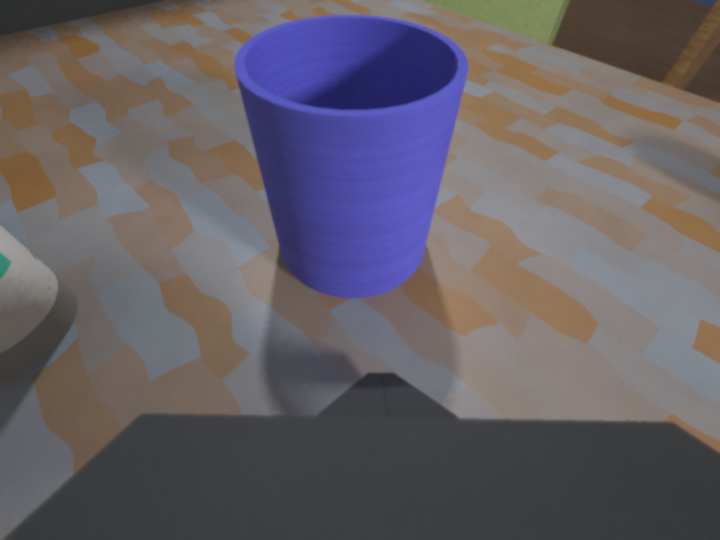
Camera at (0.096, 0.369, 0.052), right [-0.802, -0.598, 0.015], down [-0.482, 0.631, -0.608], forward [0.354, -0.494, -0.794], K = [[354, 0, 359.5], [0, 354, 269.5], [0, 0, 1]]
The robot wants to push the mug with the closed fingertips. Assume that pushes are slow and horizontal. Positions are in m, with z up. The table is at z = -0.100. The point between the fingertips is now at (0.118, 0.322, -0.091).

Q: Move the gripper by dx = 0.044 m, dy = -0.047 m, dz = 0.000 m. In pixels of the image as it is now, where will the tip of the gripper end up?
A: (362, 261)

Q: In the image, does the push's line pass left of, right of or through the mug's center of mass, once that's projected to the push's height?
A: Through it

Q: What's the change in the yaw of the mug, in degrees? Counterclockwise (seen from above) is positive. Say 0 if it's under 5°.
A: 0

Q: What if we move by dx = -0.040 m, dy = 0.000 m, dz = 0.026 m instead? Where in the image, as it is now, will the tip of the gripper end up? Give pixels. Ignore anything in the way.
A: (492, 429)

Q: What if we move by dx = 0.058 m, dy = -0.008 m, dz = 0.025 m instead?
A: (281, 265)

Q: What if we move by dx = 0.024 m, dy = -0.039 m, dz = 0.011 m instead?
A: (386, 277)
